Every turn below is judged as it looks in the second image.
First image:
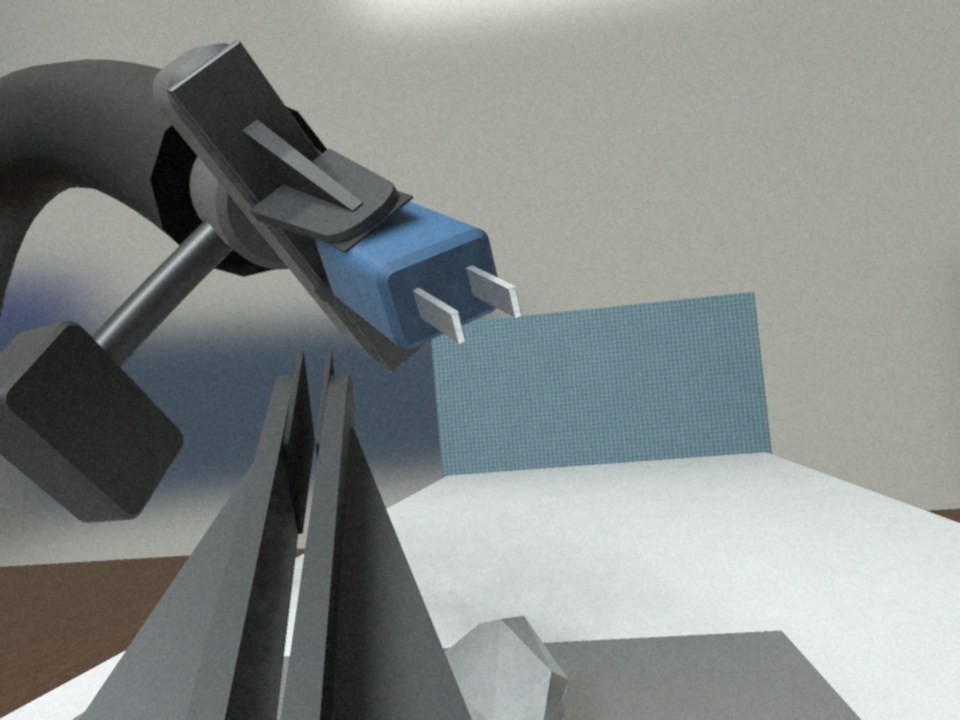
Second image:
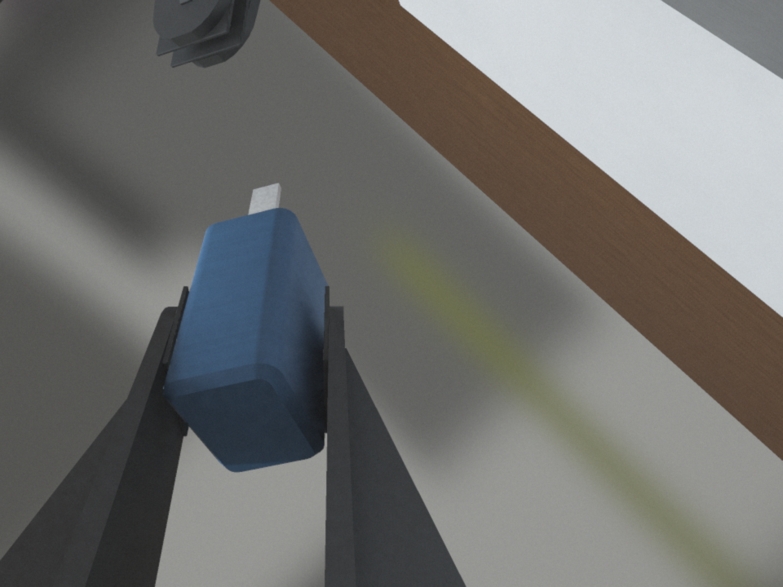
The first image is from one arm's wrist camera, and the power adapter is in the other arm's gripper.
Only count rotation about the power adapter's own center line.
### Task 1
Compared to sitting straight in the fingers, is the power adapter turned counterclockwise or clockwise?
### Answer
counterclockwise
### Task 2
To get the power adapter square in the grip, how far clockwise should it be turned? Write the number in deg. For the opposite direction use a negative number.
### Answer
18
